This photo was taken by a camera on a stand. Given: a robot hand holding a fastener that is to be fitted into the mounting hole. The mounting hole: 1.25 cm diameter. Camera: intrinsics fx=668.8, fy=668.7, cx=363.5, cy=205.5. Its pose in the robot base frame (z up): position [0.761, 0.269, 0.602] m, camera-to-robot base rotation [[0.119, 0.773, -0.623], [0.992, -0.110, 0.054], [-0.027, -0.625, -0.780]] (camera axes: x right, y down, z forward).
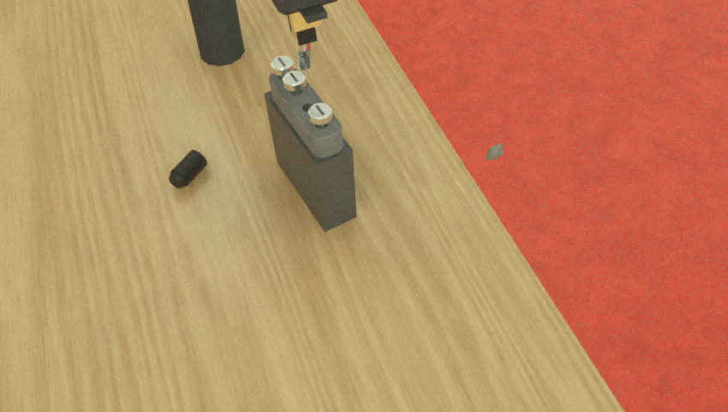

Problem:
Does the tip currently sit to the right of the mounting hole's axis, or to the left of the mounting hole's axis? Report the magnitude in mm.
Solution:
Right, 1 mm
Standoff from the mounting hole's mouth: 49 mm
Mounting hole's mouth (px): (308, 107)

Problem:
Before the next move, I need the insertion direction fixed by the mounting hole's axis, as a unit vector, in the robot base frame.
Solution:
[0.00, 0.00, -1.00]

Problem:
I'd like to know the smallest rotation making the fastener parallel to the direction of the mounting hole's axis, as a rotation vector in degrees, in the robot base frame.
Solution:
[5, 13, 0]

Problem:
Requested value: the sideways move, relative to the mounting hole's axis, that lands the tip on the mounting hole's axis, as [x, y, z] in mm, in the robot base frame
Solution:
[1.4, -0.8, 0.0]
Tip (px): (304, 68)

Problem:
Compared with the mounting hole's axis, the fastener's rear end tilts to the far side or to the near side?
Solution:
Far side
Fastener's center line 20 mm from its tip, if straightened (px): (302, 51)

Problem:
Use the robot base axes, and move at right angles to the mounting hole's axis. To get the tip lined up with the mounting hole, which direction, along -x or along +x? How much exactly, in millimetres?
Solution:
+x, 1 mm
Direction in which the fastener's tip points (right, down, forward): [-0.04, 0.79, 0.61]
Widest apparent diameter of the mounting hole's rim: 12 px
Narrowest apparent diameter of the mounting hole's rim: 8 px
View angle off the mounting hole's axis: 47°
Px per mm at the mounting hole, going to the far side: 0.7

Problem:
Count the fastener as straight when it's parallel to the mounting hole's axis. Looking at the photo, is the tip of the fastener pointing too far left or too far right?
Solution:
It's pointing too far left.

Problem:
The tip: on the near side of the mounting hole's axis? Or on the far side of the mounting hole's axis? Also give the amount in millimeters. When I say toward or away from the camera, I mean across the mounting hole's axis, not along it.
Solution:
Far side, 1 mm
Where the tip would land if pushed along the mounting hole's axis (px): (309, 106)
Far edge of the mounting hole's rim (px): (307, 103)
